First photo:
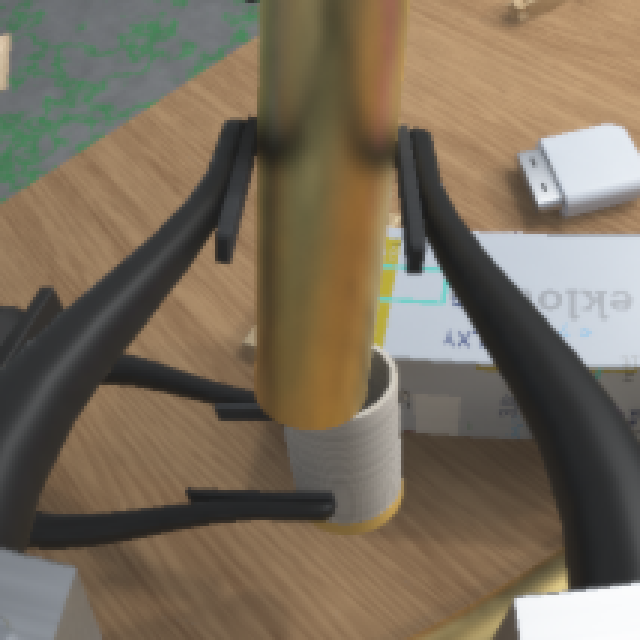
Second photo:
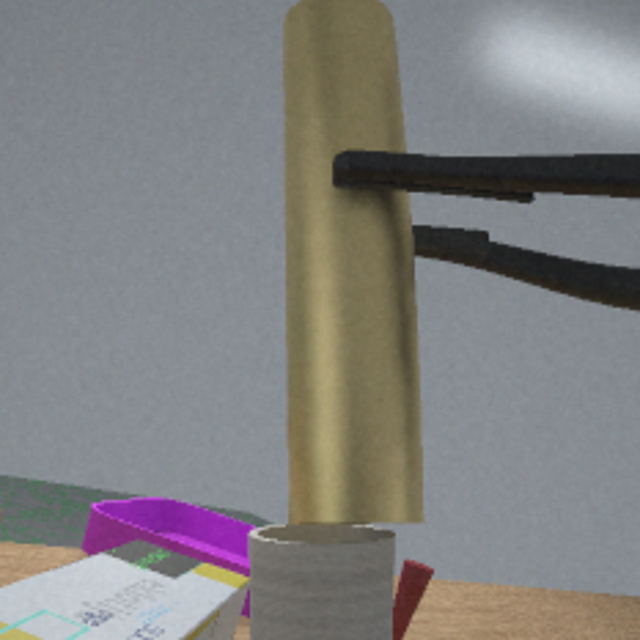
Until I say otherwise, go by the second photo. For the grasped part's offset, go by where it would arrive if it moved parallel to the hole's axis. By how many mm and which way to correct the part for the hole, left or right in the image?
6.0 mm left
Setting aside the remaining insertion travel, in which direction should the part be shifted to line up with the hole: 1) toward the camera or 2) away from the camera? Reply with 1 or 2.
2
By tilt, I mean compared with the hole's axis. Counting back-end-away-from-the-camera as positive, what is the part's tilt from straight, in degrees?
8.2 degrees
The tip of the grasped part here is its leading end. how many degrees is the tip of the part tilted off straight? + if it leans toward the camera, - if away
+8.2°
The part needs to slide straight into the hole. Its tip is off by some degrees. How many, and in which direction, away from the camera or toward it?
8.2 degrees, toward the camera.
